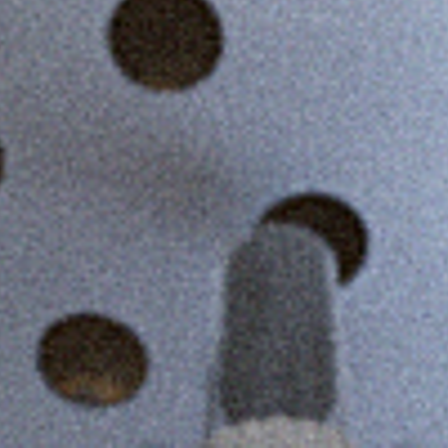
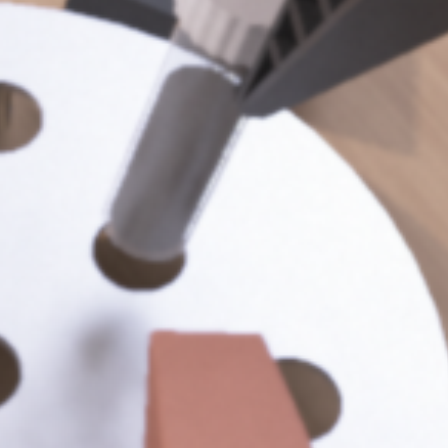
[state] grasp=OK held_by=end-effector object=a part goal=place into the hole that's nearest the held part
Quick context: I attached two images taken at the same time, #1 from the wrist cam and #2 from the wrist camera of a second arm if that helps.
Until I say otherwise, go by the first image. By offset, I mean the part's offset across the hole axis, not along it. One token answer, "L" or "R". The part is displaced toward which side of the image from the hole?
L
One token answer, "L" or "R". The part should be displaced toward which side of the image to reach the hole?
R
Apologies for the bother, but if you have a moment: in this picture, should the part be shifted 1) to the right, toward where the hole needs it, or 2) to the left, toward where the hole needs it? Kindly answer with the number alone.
1
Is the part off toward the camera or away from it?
toward
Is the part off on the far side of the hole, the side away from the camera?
No
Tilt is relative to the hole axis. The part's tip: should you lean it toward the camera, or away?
away
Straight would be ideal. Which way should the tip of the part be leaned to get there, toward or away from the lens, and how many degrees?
Away from the lens, 9°
